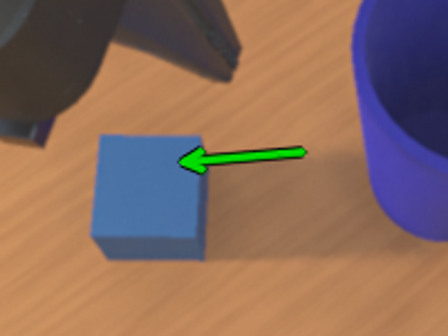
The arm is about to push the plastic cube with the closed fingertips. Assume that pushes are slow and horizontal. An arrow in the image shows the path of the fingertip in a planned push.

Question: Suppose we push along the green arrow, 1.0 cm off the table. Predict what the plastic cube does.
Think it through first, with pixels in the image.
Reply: The push goes from (301, 152) to (183, 162).
In the image, it goes mostly left.
The center of mass is at (153, 199). Projected to the push's height, it's at (155, 204).
The push's line passes above the center of mass.
Pushing left, above the center of mass, turns it counterclockwise.
Answer: It slides, and turns counterclockwise by about 35° (seen from above).
